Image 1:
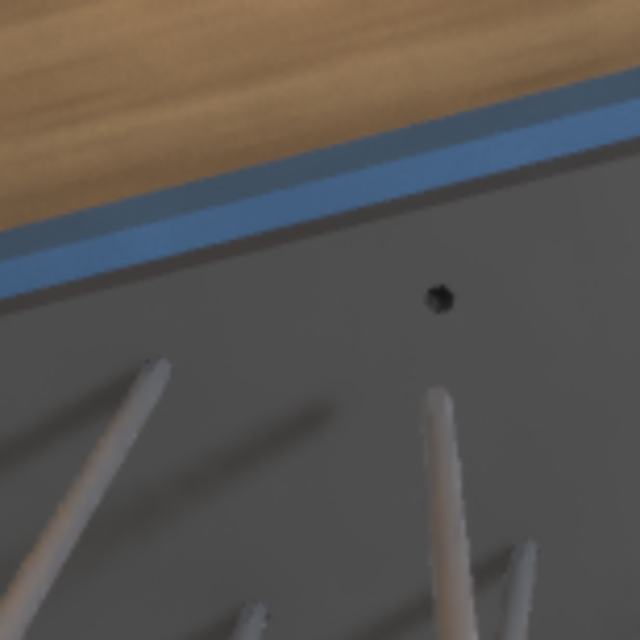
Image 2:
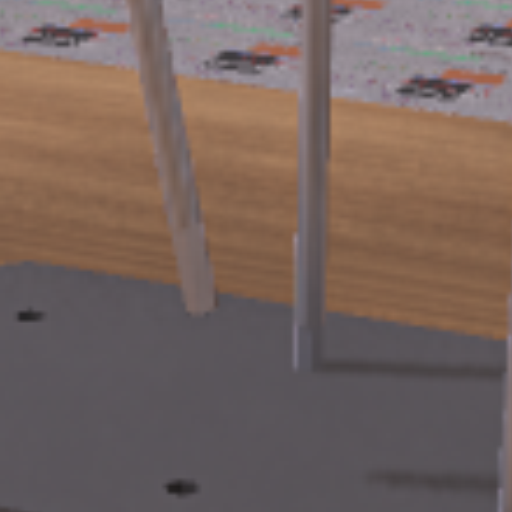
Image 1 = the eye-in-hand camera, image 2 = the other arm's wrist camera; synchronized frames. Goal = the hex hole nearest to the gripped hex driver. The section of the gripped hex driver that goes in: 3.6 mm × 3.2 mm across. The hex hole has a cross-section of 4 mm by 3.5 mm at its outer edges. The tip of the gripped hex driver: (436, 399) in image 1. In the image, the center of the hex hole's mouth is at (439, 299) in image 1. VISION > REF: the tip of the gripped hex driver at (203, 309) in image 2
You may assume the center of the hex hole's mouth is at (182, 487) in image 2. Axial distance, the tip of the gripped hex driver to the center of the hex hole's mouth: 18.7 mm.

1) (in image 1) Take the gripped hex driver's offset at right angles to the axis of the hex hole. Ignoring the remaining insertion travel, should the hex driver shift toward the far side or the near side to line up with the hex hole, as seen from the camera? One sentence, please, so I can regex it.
It should shift toward the near side.

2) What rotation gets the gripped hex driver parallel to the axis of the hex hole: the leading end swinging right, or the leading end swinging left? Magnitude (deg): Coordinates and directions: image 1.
Right, 6°

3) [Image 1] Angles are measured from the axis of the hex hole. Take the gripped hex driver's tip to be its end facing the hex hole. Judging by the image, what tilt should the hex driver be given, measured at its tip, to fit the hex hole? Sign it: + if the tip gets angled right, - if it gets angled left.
6°

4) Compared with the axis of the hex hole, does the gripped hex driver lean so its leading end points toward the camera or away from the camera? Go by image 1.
Away

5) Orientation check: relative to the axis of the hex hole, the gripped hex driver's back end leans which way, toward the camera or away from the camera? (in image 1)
Toward

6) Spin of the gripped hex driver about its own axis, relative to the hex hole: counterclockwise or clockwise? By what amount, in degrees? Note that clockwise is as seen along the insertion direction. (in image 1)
Hard to tell from this view: probably between 42° clockwise and 5° clockwise. I'd look again from closer, or from another side.
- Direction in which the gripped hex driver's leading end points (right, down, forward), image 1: [-0.15, -0.26, 0.95]
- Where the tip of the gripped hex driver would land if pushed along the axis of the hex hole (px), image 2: (203, 467)
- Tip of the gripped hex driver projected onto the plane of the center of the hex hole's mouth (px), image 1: (452, 338)
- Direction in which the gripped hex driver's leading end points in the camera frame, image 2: [0.15, 0.87, 0.47]
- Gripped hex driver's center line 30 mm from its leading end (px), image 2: (149, 36)
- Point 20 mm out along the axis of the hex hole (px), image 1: (420, 361)
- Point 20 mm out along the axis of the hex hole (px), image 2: (181, 316)
